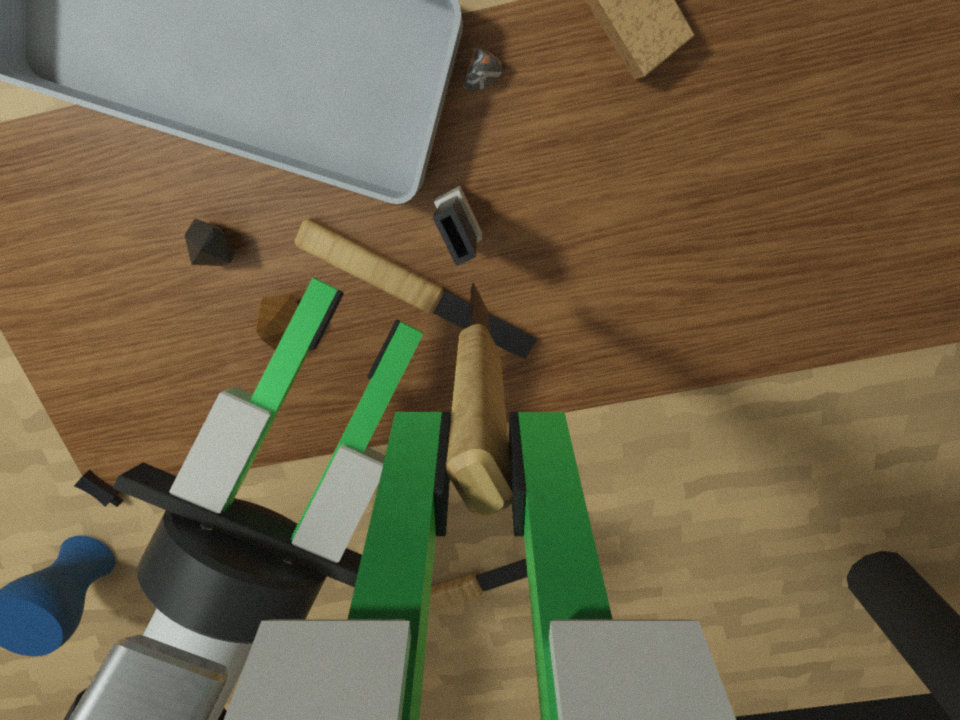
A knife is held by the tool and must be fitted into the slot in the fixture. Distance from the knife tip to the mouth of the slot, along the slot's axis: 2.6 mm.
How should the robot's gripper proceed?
Move the knife 0.011 m left and 0.025 m toward the top of the picture. Then slide it straight in.

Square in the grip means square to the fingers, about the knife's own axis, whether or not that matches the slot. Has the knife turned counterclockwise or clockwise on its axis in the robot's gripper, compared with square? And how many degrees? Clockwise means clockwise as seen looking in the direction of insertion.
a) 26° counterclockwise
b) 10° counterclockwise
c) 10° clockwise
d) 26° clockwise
a
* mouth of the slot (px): (454, 237)
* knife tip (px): (480, 296)
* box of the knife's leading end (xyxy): [472, 282, 487, 310]
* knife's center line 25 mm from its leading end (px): (480, 314)
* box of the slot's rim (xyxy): [439, 215, 469, 258]
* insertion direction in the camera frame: [0.00, -0.38, 0.92]
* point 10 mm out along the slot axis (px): (453, 241)
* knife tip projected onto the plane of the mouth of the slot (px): (480, 294)
